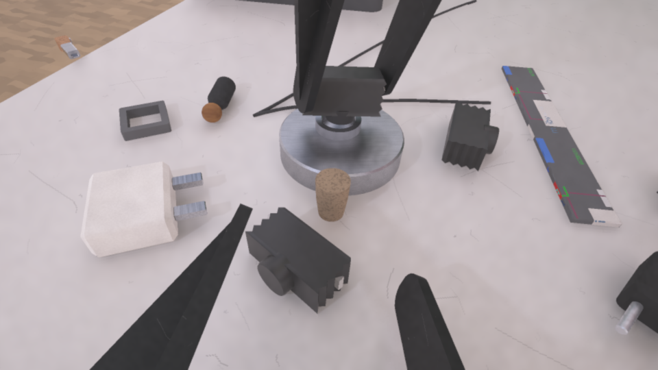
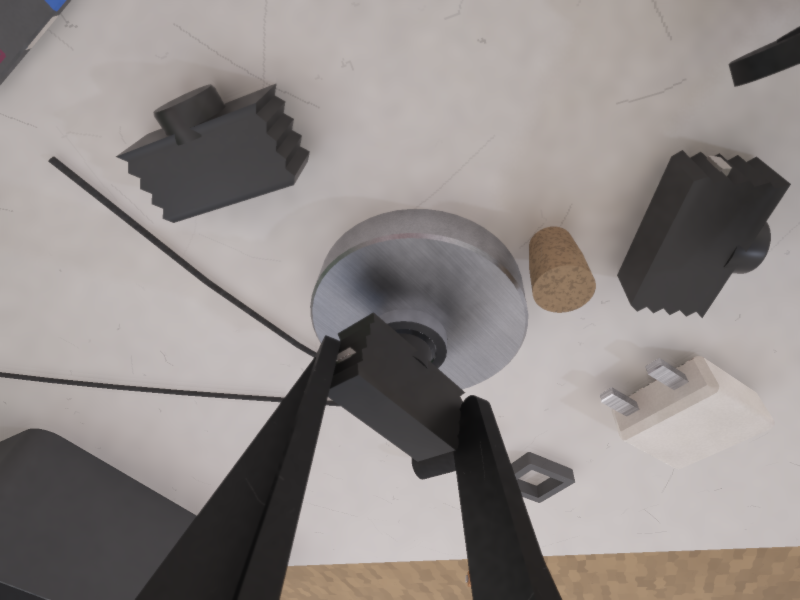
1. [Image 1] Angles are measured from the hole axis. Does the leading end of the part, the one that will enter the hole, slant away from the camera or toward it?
toward
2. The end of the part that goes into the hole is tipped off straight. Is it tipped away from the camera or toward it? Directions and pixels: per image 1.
toward
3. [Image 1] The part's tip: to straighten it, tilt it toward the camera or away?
Away, by 5°.
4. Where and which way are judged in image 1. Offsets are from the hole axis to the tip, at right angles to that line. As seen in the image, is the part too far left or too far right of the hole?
Too far right
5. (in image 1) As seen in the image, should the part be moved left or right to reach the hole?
Left
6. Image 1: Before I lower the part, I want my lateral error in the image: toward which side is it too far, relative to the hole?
The right.
